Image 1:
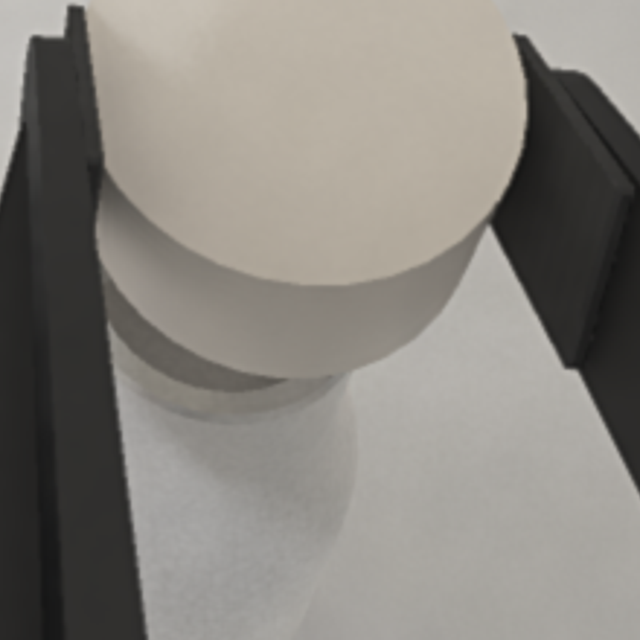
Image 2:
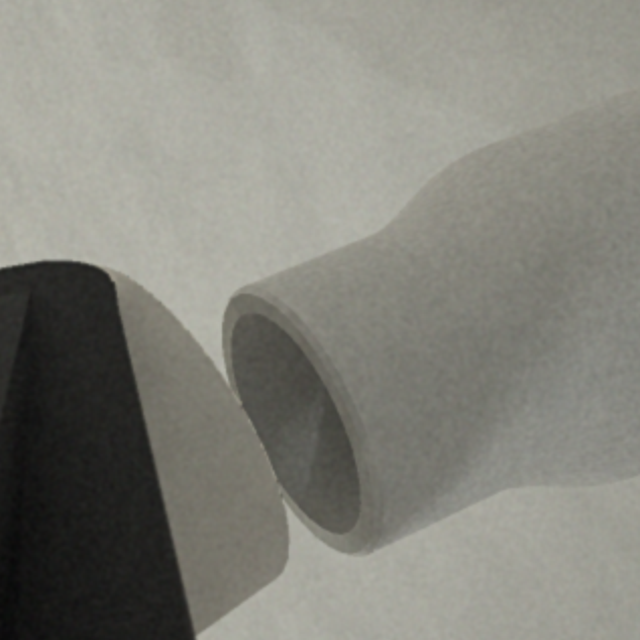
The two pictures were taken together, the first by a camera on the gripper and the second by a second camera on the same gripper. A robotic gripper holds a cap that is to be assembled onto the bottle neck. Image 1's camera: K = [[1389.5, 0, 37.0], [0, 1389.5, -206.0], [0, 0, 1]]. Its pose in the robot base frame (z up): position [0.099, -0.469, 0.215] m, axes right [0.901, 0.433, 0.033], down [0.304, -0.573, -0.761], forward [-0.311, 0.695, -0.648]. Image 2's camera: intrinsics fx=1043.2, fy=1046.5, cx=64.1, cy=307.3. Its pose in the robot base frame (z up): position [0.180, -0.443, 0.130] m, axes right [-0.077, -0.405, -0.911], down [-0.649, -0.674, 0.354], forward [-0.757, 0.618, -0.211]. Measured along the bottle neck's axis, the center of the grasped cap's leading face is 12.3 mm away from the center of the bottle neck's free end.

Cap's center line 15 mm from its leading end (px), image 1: (290, 103)
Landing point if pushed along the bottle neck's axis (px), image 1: (257, 249)
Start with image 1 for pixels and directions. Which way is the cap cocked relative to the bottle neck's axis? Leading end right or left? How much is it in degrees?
1.5 deg right
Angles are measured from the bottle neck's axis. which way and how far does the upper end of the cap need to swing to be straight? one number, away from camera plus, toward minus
+9.7°
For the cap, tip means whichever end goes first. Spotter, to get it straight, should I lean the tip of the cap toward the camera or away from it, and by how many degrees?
Toward the camera, 9.7°
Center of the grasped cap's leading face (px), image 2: (169, 423)
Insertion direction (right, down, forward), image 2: [0.91, -0.35, 0.21]
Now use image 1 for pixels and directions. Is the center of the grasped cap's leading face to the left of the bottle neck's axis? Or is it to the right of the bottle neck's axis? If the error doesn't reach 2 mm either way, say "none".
Right
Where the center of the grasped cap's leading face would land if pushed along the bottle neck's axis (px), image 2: (272, 379)
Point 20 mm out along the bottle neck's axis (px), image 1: (242, 151)
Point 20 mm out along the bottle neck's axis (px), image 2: (120, 497)
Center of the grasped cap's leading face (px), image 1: (275, 179)
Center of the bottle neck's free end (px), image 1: (217, 270)
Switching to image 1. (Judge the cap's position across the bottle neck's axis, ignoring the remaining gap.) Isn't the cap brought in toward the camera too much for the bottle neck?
No
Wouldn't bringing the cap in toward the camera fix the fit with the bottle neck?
Yes
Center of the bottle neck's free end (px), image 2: (290, 423)
